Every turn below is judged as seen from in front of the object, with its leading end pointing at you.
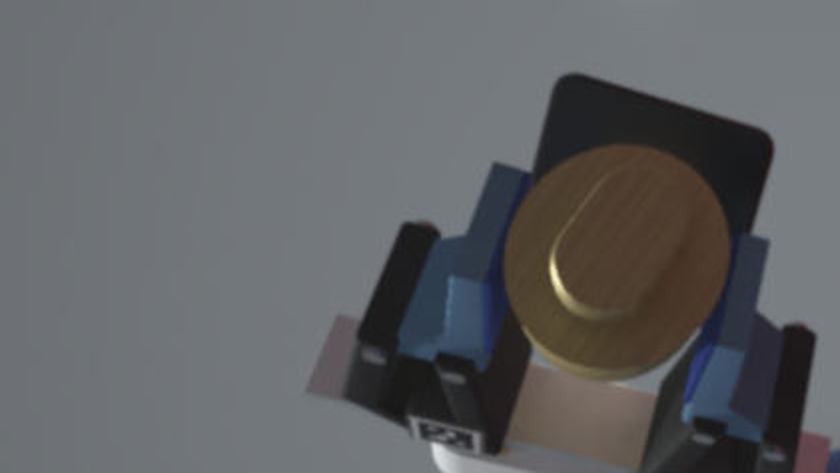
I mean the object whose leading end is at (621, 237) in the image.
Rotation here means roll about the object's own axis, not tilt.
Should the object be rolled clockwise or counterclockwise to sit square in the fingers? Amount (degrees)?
20 degrees counterclockwise
